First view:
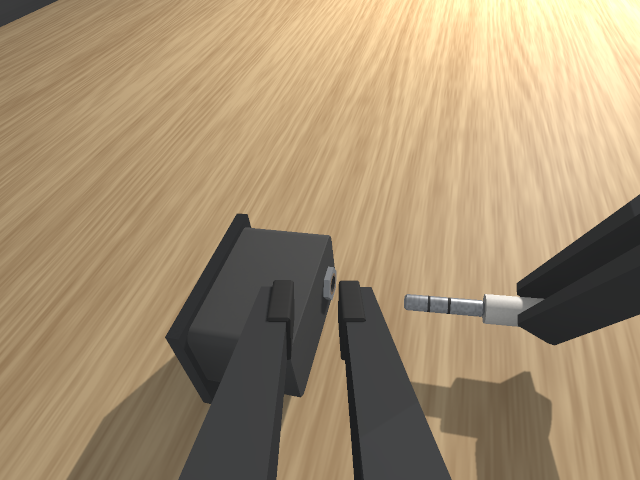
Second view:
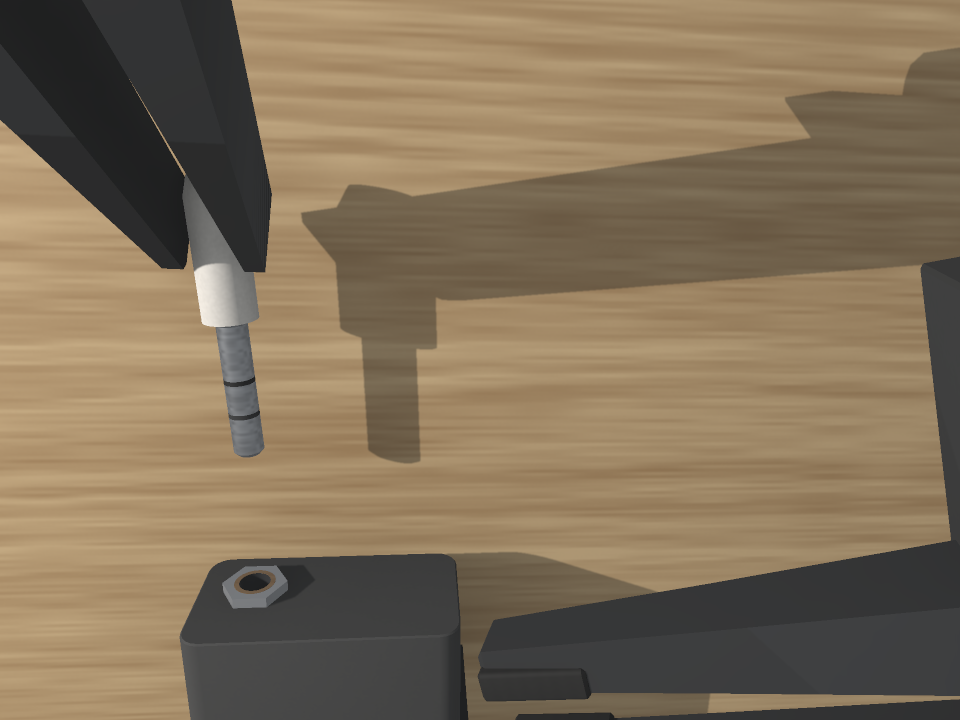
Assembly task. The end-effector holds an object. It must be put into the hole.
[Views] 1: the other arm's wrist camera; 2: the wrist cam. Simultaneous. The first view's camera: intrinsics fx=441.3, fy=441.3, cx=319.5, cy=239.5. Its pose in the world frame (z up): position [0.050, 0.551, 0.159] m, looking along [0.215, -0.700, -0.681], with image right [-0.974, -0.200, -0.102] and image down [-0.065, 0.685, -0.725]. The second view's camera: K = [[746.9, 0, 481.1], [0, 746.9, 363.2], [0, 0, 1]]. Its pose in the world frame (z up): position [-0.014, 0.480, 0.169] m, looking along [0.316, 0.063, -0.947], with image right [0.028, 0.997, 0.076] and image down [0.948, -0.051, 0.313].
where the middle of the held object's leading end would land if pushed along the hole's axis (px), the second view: (260, 567)
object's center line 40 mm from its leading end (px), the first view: (512, 311)

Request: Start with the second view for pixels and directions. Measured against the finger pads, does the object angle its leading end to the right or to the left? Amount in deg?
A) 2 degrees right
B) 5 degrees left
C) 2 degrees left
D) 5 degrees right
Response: D
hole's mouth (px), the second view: (255, 581)

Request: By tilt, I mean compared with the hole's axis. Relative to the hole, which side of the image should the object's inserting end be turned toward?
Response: Left

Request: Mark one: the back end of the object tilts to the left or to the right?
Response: left
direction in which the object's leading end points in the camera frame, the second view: [0.03, 0.94, 0.33]
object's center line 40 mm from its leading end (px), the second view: (224, 270)
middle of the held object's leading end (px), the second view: (249, 453)
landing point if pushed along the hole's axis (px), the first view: (334, 292)
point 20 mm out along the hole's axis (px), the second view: (247, 501)
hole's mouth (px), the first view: (332, 283)

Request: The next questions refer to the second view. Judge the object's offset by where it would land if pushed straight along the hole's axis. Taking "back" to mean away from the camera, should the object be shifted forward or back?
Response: forward

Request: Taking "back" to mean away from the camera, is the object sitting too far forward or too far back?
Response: too far back
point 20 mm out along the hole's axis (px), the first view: (382, 289)
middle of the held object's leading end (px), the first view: (404, 301)

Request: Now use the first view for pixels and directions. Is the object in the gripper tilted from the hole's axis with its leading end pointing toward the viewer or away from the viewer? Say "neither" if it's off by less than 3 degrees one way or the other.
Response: neither

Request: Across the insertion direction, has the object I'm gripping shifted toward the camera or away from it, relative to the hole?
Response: It has shifted away from the camera.

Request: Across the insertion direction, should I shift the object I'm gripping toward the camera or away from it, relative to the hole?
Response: I should shift it toward the camera.
